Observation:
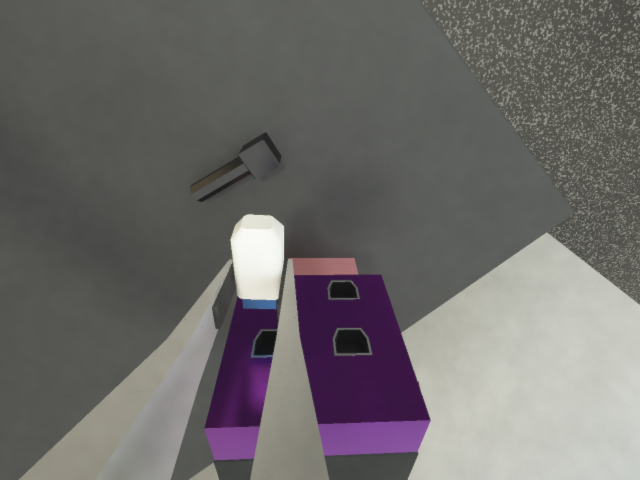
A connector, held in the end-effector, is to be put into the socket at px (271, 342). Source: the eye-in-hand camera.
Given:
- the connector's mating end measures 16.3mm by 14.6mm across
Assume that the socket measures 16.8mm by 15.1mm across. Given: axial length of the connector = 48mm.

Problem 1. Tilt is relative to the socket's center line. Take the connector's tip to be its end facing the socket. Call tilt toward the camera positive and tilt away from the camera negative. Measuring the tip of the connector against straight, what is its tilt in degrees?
-5°
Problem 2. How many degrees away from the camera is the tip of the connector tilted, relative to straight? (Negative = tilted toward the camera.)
5°
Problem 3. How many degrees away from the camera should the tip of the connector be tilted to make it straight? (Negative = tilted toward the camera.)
-5°
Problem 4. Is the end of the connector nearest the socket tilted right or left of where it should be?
left
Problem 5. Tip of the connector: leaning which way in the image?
Left
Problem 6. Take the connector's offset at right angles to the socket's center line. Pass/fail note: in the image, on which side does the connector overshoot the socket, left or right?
Left
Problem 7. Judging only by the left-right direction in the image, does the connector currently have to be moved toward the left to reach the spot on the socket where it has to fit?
No
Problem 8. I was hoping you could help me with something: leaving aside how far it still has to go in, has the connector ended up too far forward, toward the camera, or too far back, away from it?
back
